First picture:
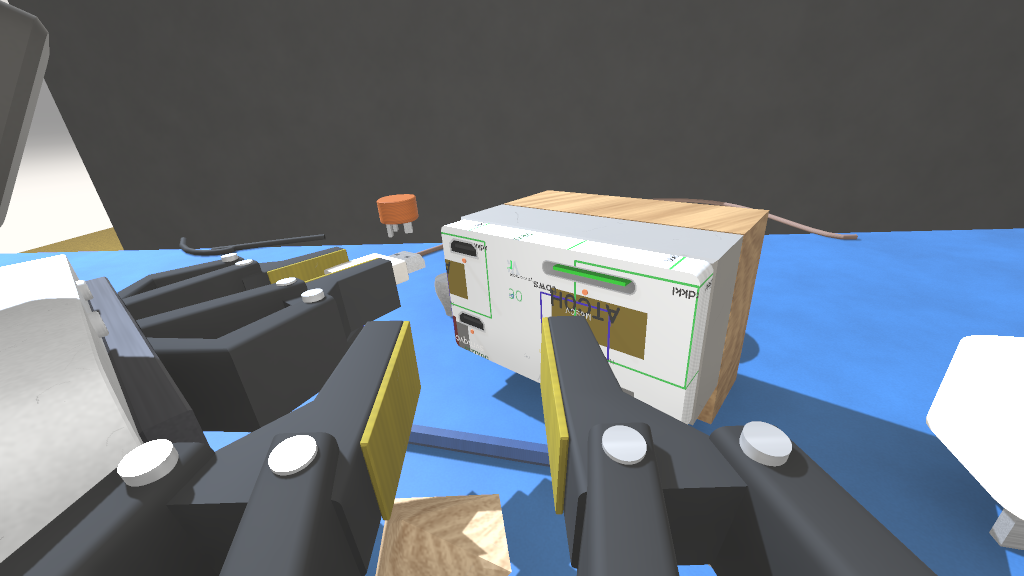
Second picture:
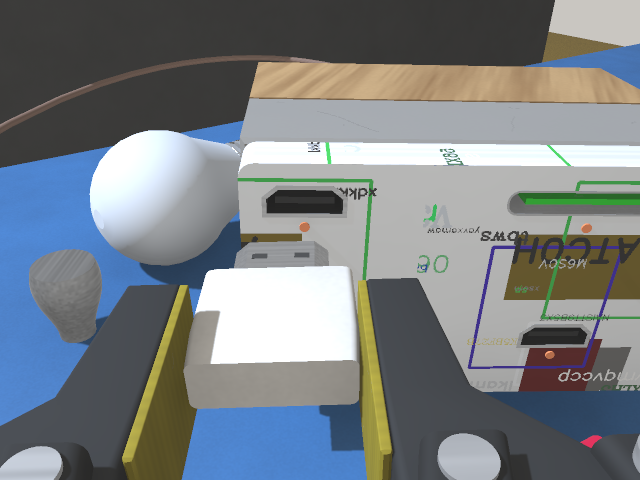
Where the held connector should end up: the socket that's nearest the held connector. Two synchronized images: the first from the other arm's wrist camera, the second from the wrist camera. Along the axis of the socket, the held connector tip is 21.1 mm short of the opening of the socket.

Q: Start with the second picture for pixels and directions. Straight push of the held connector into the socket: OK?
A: No. Turn the held connector 2 degrees clockwise, as seen from its tail end. Move the held connector 4 mm right and 2 mm farther from the camera. Then push it straight in.
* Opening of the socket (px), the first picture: [463, 247]
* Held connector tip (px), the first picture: [413, 258]
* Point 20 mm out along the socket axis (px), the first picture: [422, 263]
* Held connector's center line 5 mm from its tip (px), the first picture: [401, 262]
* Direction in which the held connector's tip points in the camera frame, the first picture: [0.66, -0.34, 0.67]
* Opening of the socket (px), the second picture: [304, 201]
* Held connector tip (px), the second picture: [282, 253]
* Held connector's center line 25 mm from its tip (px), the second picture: [274, 365]
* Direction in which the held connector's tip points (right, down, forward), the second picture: [-0.02, -0.50, 0.86]
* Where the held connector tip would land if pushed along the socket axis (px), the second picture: [285, 194]
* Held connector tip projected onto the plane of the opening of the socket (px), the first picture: [456, 242]
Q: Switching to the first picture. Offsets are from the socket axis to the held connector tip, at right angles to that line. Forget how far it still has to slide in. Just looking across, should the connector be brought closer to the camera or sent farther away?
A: closer
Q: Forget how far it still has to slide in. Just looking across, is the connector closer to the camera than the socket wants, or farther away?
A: farther away
